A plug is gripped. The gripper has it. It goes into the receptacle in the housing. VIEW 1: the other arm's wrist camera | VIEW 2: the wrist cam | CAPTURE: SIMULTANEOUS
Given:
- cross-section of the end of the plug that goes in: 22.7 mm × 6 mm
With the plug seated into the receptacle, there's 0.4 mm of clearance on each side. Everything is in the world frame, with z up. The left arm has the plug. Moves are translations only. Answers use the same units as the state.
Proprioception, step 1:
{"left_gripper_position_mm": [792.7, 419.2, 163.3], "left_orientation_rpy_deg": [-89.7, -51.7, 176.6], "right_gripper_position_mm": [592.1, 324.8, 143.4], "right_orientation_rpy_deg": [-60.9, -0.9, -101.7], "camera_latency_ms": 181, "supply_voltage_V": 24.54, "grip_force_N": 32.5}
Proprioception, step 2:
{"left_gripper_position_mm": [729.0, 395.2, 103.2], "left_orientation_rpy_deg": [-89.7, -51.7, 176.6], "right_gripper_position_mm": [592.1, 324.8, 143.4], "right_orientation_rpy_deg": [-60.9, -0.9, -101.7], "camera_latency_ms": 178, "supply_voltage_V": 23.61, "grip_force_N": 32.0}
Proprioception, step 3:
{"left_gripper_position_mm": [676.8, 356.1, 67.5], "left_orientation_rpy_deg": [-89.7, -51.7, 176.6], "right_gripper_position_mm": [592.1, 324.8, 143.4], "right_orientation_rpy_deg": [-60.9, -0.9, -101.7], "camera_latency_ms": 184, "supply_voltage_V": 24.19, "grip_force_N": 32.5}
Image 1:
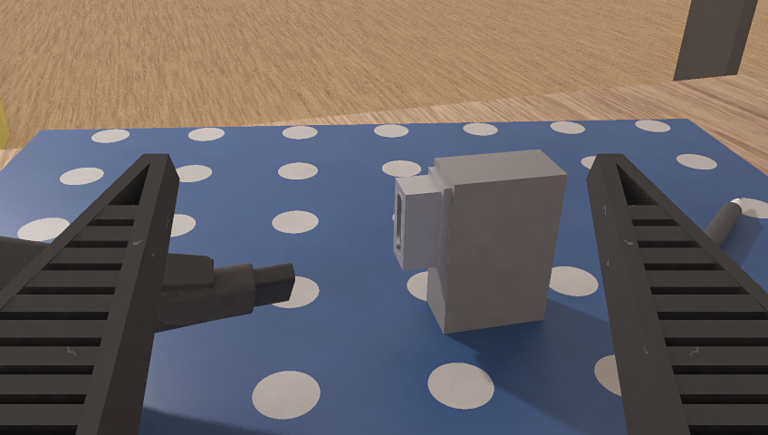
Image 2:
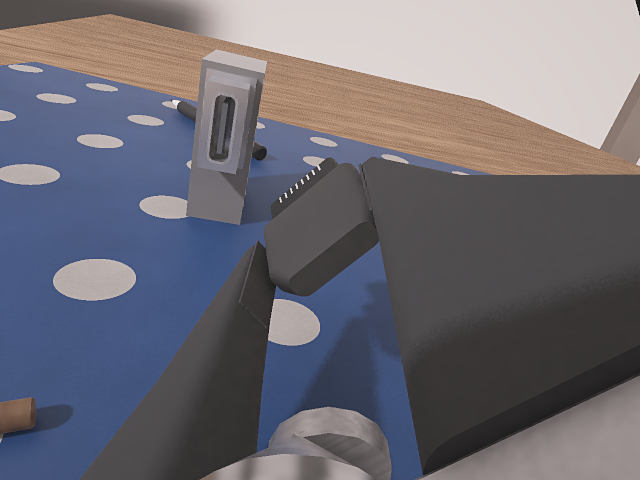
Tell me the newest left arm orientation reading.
[-89.7, -51.7, 176.6]
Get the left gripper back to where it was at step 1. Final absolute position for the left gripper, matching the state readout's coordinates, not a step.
[792.7, 419.2, 163.3]
